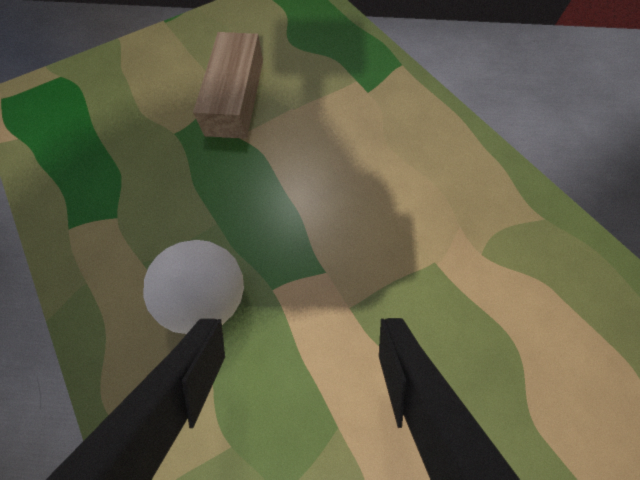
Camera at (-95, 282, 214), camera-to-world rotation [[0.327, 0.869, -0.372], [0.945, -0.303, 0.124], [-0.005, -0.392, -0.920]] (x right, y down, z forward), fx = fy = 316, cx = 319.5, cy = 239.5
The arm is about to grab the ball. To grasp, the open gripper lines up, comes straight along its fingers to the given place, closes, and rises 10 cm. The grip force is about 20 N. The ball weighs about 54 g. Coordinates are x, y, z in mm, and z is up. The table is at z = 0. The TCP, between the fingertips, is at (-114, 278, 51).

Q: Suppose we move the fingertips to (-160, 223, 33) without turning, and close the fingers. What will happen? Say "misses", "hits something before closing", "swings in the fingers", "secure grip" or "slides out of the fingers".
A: secure grip

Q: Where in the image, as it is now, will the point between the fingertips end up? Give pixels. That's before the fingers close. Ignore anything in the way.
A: (190, 294)

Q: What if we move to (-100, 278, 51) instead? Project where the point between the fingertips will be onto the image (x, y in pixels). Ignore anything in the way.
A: (310, 365)

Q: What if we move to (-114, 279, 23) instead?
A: (306, 342)

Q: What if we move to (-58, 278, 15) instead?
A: (337, 448)

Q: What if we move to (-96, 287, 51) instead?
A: (331, 368)

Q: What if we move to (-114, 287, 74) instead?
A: (318, 325)

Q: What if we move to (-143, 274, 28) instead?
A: (283, 295)
